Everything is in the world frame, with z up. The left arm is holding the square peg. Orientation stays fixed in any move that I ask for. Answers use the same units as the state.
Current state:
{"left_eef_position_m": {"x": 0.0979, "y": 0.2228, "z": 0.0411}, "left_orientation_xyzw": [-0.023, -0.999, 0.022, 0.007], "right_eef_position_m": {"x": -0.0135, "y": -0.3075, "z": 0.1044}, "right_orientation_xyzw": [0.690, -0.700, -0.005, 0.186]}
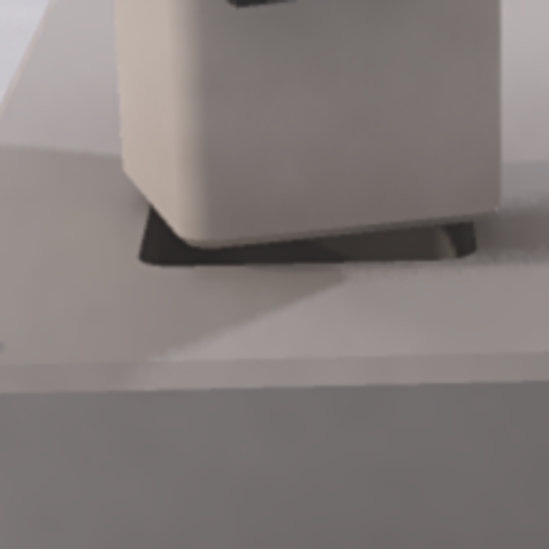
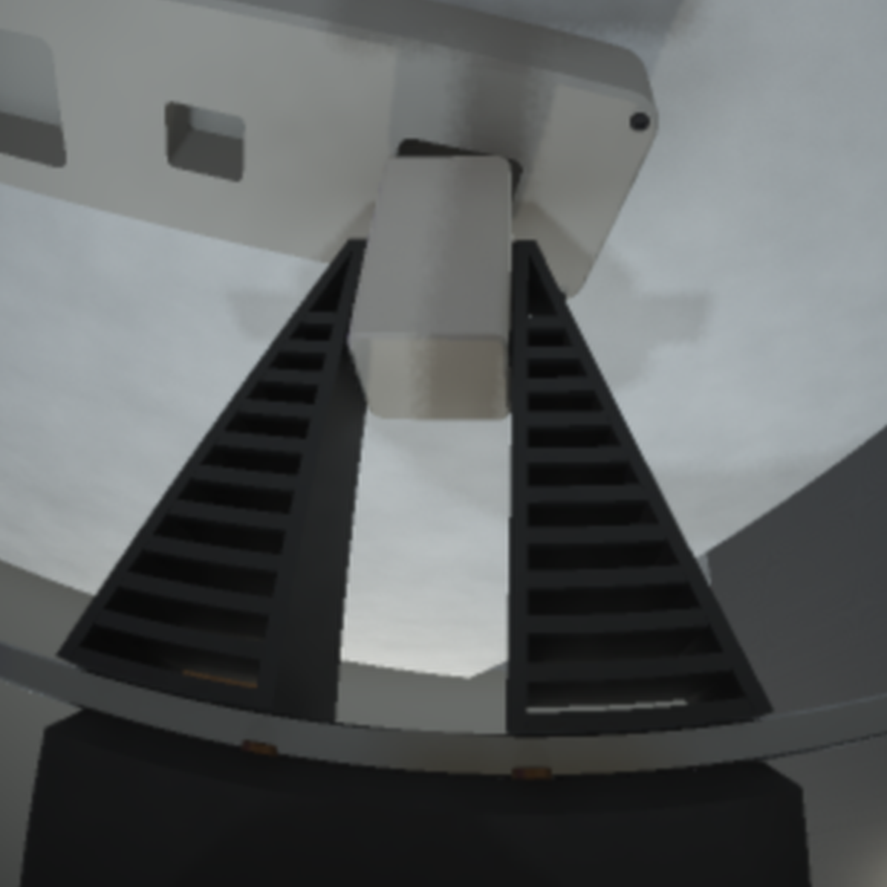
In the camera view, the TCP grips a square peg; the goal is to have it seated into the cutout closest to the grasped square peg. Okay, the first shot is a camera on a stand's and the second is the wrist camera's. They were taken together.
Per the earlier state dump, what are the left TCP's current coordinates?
{"x": 0.0979, "y": 0.2228, "z": 0.0411}
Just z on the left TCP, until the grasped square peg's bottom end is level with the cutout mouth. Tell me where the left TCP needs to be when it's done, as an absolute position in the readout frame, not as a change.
{"x": 0.0979, "y": 0.2228, "z": 0.0392}
